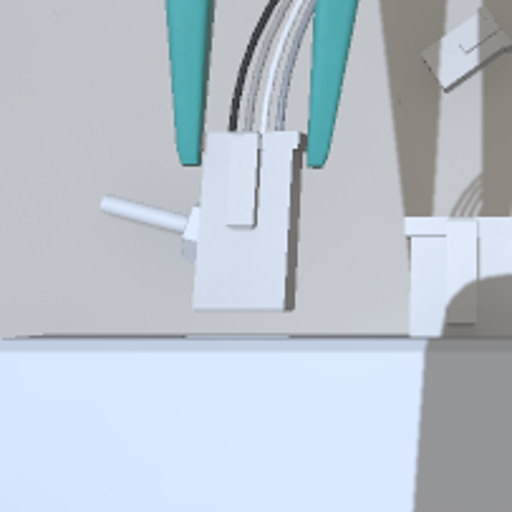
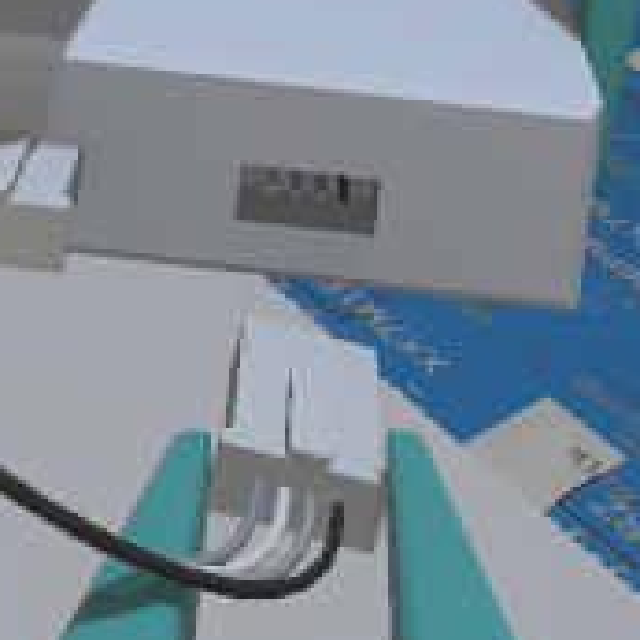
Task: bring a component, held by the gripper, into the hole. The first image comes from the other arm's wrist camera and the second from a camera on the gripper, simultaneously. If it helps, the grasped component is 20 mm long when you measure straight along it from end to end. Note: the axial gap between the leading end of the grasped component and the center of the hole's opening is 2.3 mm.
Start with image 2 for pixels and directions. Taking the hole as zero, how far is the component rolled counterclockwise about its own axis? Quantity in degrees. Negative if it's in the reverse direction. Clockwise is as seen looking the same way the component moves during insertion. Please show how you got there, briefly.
Across its tip, its midline runs from (238, 338) to (368, 374)
Matched to the hole, that would run from (236, 348) to (370, 364)
So it's rolled about 9° clockwise
Final answer: -9

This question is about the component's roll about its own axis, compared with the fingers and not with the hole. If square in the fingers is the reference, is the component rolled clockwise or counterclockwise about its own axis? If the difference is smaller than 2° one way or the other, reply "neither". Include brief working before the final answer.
Across its tip, its midline runs from (238, 338) to (368, 374)
Square in the fingers, that would run from (235, 356) to (370, 356)
So it's rolled about 15° clockwise
Final answer: Clockwise

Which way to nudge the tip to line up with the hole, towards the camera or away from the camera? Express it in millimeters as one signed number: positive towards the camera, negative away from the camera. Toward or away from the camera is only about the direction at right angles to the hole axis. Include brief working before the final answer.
Image 2: tip at (303, 356), hole at (307, 202)
Image 1: tip at (243, 311), hole at (234, 336)
Let g be the gap along the axis, d the offset away from image 2's camera, and s the offset to the right in image 2
s ≈ 0.2 mm
In image 2 it looks 11.6 mm out along the axis: 0.39 g + 0.92 d = 11.6
In image 1 it looks 2.6 mm out along the axis: 1.0 g + 0.03 d = 2.6
Solving: g = 2.3 mm, d = 11.7 mm
Final answer: +11.7

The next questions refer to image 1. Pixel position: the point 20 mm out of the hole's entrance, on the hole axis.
(247, 145)

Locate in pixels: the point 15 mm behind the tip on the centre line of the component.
(252, 177)

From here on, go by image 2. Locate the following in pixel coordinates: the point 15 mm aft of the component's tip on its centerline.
(299, 458)

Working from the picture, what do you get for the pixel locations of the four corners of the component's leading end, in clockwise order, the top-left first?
(245, 312), (375, 347), (361, 400), (230, 365)

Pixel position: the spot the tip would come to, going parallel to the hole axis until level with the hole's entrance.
(303, 342)

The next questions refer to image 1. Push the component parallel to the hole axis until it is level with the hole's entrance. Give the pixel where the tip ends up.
(242, 333)

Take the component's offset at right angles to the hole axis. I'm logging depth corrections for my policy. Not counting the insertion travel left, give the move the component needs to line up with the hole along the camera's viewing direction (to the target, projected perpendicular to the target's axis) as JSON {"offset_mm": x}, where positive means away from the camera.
{"offset_mm": -11.6}

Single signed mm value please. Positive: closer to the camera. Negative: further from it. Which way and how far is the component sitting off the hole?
-11.6
